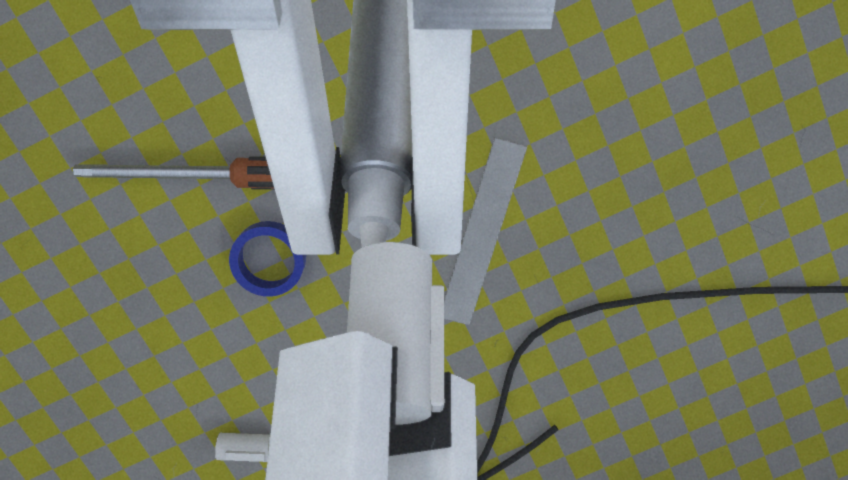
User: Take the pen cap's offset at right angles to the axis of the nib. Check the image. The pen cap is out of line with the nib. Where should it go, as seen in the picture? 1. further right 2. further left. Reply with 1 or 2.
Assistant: 2

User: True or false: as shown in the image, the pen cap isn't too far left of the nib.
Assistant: True

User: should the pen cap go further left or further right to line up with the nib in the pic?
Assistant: further left

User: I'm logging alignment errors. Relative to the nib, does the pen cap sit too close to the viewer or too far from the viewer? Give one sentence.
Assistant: It sits too close to the viewer.

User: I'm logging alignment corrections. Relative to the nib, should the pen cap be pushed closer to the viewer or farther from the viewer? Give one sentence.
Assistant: It should be pushed farther from the viewer.
